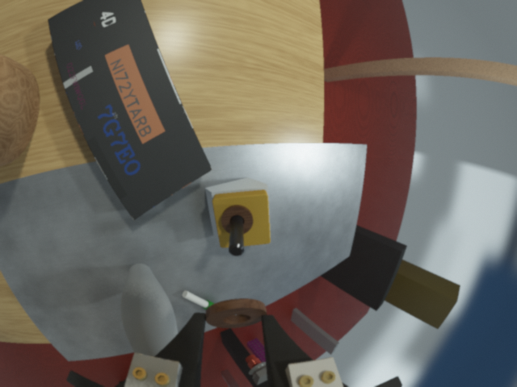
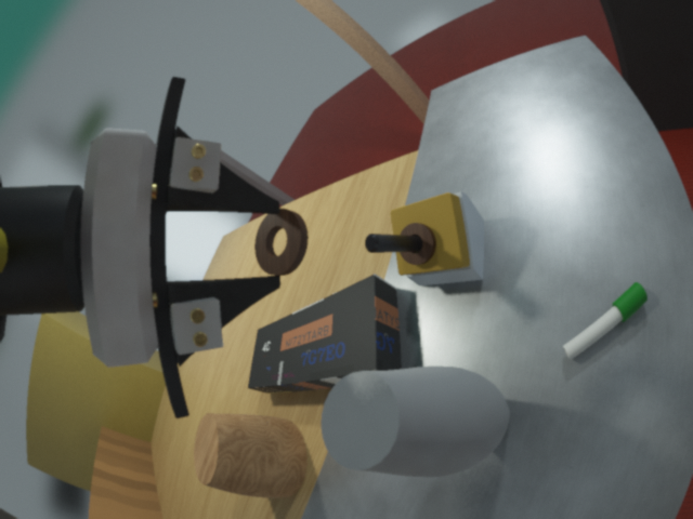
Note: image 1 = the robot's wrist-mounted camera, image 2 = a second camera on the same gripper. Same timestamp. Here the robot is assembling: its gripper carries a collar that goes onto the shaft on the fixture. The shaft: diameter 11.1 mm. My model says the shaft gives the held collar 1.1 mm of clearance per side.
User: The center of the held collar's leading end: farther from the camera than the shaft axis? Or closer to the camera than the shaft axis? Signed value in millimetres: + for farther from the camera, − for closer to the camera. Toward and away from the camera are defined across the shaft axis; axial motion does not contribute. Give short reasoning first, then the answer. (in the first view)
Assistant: The first view: leading end at x=235, y=310, shaft at x=236, y=251
The second view: leading end at x=283, y=242, shaft at x=369, y=243
Let g be the gap along the axis, d the offset away from the first view's camera, and s the offset to the right in the first view
s ≈ 0.0 mm
In the first view it looks 29.7 mm out along the axis: 0.59 g + 0.81 d = 29.7
In the second view it looks 37.3 mm out along the axis: 0.68 g - 0.74 d + 0.03 s = 37.3
Solving: g = 52.9 mm, d = -1.8 mm
Final answer: -1.8

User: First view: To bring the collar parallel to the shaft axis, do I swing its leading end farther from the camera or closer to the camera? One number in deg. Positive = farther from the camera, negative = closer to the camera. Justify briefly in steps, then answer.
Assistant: If it were straight, the collar would be seen about 53° from end-on
It's seen about 68° from end-on
Its rear end leans 68 - 53 = 15° farther from the camera, so its leading end points closer to the camera
Final answer: 15
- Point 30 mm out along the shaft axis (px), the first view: x=235, y=281
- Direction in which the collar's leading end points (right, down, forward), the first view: [-0.19, -0.57, 0.80]
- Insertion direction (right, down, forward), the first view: [-0.08, -0.33, 0.94]
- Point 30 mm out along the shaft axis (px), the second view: x=327, y=242
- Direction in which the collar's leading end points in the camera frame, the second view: [0.53, 0.10, 0.84]
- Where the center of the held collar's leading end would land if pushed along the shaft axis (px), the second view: x=367, y=243
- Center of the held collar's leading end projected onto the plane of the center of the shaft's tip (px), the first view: x=236, y=249

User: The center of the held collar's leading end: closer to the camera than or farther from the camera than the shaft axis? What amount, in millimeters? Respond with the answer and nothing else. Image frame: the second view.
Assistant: Farther, 1.8 mm

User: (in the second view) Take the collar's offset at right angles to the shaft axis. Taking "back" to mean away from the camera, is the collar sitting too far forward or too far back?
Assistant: too far back
